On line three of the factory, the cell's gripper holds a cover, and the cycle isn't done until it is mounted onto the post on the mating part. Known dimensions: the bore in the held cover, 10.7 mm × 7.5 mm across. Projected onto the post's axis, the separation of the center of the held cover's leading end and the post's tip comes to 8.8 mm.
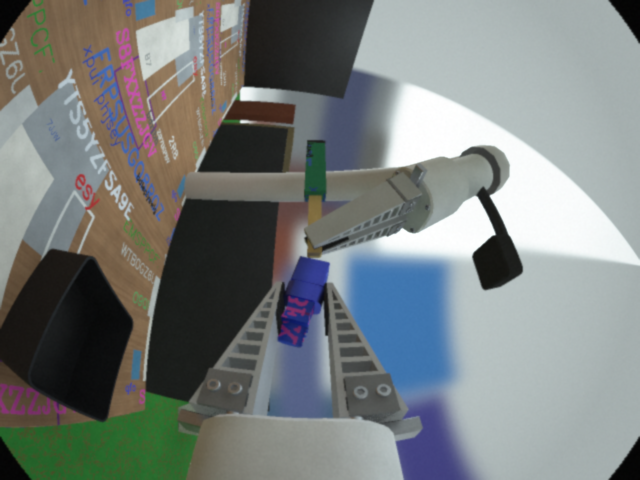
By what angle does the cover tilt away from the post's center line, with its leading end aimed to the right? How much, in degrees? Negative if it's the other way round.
+14
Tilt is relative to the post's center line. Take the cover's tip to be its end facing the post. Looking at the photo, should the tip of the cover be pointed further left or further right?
It should be pointed further left.
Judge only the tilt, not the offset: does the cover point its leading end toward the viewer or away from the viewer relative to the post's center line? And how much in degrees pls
17° away
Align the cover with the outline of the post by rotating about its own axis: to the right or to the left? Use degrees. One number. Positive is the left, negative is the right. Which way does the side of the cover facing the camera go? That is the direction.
-1
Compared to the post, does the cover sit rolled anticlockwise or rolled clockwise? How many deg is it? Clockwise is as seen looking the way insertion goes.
1° anticlockwise
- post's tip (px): (314, 256)
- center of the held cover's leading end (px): (314, 267)
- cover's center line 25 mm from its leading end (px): (304, 297)
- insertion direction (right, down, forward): [0.00, -0.86, 0.50]
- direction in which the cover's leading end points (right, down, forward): [0.23, -0.65, 0.72]
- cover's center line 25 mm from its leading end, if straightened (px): (314, 302)
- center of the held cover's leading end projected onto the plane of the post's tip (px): (314, 255)
